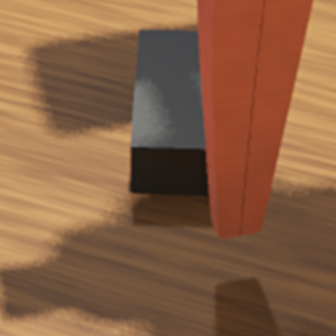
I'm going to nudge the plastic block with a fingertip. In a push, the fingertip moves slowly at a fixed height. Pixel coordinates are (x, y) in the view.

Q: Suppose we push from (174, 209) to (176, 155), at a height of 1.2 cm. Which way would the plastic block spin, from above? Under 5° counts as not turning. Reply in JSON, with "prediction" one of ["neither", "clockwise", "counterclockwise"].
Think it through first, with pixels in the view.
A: In the view, it goes mostly up.
The center of mass is at (179, 108). Projected to the push's height, it's at (179, 99).
The push's line passes through the center of mass.
Pushing up, through the center of mass, slides it with almost no turn.
Answer: {"prediction": "neither"}
